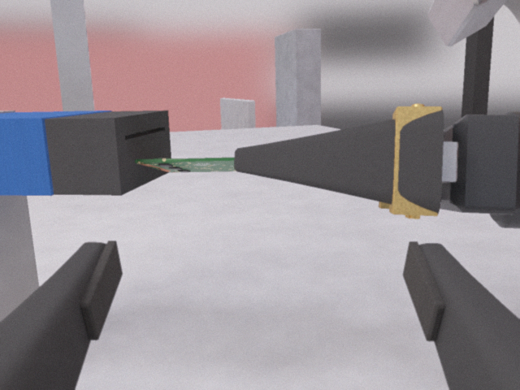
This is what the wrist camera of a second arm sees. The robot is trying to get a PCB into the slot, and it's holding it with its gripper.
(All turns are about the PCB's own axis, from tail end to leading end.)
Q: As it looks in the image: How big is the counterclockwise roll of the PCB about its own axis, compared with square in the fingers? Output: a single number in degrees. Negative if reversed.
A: -3

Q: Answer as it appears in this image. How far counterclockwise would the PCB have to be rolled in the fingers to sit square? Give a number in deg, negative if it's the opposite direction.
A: 3
